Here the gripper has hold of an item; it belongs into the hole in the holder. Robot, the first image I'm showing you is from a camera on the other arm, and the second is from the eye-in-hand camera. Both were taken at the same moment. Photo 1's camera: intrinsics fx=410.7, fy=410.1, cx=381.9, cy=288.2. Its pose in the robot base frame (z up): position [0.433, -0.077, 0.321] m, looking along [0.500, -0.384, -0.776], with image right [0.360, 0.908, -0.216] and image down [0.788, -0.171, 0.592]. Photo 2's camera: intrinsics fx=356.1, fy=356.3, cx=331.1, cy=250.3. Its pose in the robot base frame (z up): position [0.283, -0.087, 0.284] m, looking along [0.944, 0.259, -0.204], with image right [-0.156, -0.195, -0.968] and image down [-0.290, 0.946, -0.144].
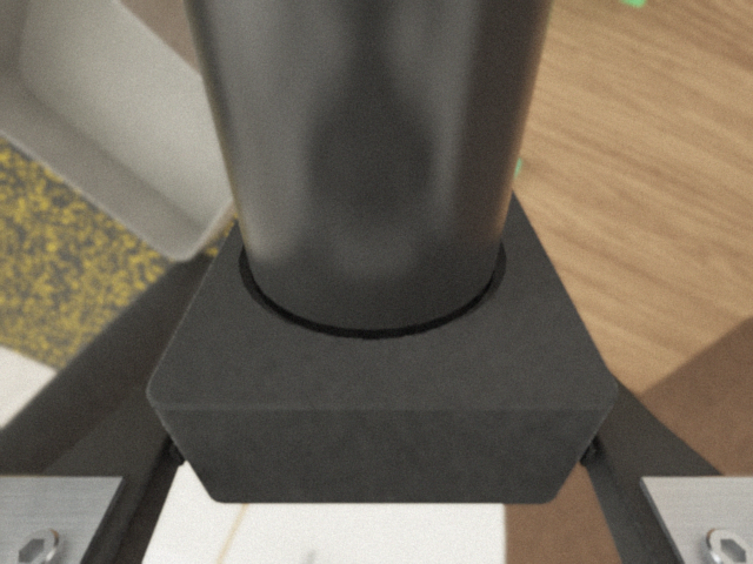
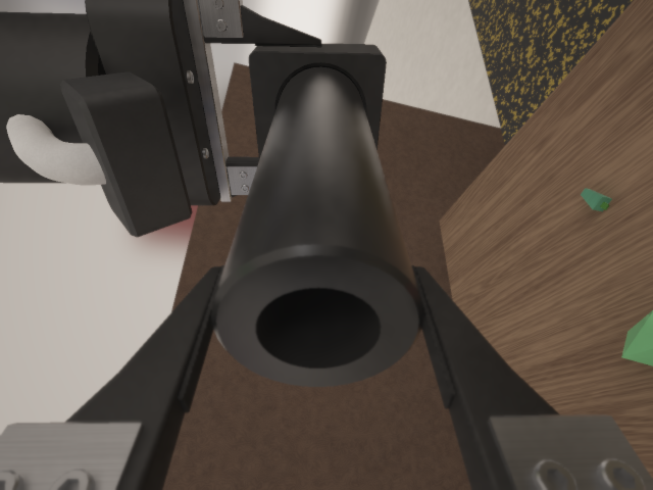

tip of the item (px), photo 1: [373, 243]
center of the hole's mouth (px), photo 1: [373, 244]
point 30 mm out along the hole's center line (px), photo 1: [369, 33]
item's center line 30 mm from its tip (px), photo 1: [370, 31]
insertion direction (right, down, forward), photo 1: [0.00, 0.76, 0.64]
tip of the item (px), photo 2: [320, 113]
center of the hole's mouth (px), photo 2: [320, 113]
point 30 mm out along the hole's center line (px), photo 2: [320, 137]
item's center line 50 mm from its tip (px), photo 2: [320, 158]
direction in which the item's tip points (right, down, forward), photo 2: [-0.02, -0.62, 0.78]
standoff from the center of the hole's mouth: 0.2 mm
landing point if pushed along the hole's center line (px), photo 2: [320, 113]
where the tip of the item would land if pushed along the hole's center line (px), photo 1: [373, 244]
